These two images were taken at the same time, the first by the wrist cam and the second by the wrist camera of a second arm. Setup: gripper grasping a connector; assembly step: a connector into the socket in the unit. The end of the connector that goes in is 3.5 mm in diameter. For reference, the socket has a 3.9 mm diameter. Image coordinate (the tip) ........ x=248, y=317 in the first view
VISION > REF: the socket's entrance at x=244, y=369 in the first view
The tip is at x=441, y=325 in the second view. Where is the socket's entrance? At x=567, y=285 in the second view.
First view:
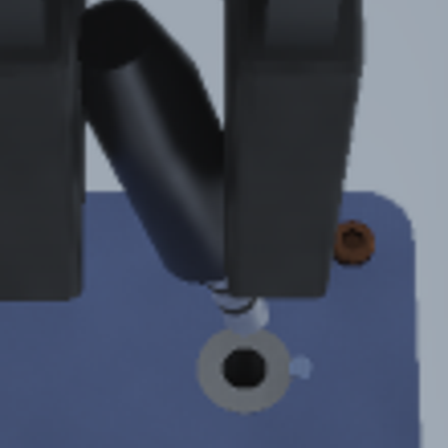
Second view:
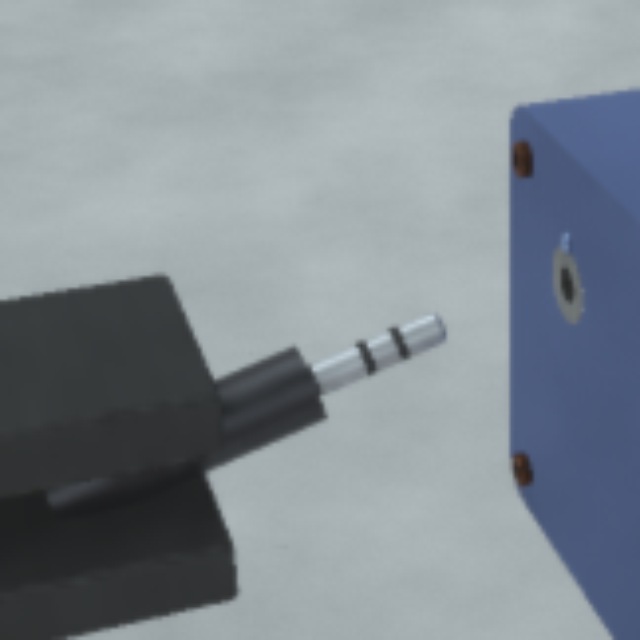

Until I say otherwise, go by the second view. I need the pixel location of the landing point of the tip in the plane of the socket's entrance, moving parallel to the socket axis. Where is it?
x=577, y=299
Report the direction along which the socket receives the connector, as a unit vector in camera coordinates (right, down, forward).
[0.92, -0.16, 0.36]
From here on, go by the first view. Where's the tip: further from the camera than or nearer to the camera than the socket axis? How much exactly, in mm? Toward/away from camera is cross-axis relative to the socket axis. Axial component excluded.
2.8 mm nearer
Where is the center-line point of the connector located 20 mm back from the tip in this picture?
x=189, y=194
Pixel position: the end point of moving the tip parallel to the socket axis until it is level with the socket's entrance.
x=241, y=398
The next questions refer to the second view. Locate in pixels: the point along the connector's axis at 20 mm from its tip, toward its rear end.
x=253, y=407
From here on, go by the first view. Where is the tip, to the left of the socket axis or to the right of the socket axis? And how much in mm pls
0.1 mm left
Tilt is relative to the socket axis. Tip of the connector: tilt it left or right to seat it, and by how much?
Left by 14°
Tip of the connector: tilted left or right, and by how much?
Right by 14°
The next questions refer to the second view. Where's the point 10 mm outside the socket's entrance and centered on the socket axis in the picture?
x=476, y=301
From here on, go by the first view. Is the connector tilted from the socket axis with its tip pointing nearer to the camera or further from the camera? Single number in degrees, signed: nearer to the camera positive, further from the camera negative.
-3
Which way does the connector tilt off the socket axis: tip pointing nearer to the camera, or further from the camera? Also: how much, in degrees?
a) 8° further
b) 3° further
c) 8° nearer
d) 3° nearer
b
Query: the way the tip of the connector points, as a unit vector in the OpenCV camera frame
[0.27, 0.24, 0.93]
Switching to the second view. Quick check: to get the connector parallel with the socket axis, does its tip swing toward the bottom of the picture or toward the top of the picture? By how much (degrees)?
13° down
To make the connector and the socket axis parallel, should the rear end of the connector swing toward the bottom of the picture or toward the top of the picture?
Up
